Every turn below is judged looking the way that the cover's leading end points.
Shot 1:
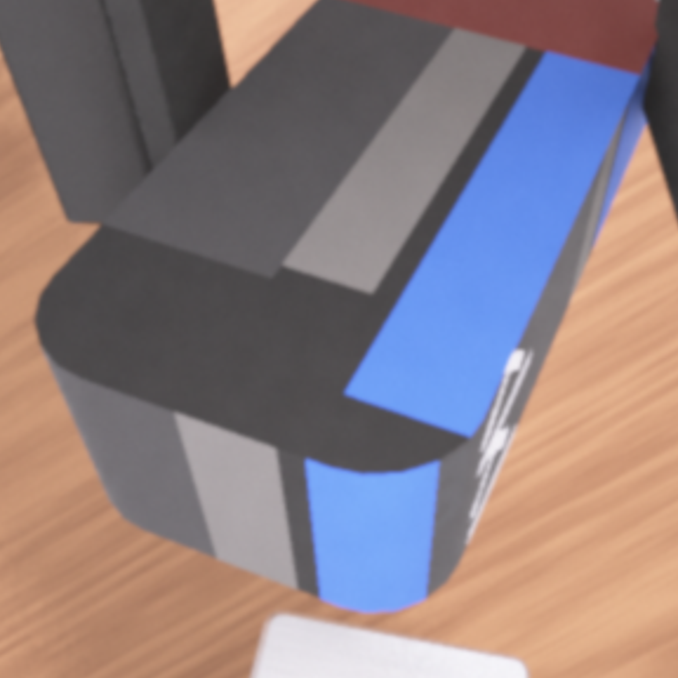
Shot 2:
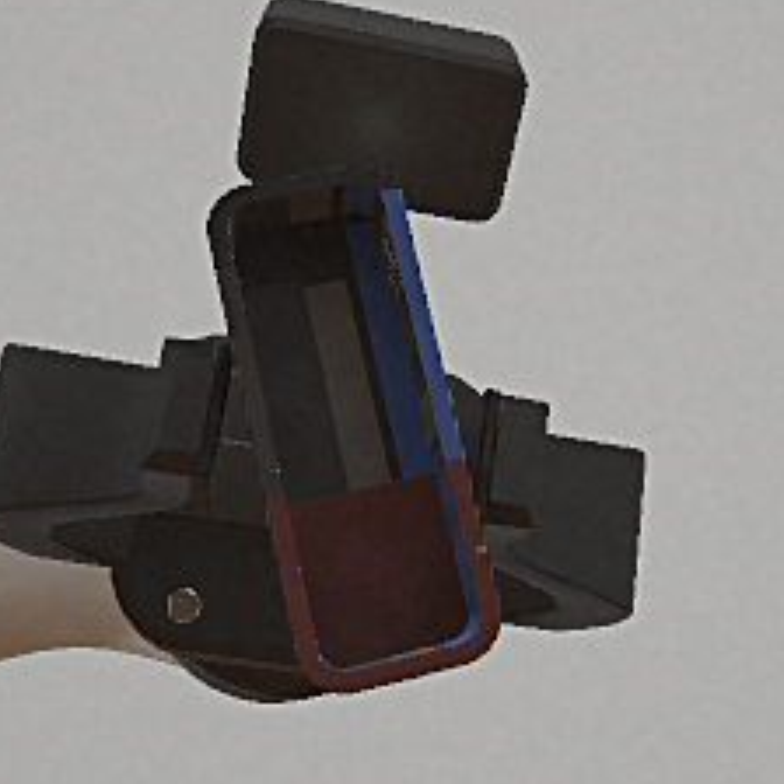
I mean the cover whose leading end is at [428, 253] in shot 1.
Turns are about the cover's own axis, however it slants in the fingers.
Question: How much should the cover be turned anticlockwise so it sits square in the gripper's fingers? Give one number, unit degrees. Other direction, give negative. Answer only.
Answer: 22
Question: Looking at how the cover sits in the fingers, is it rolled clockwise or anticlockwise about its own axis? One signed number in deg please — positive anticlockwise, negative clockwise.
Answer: -22
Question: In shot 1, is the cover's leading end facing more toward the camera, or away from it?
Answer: Away
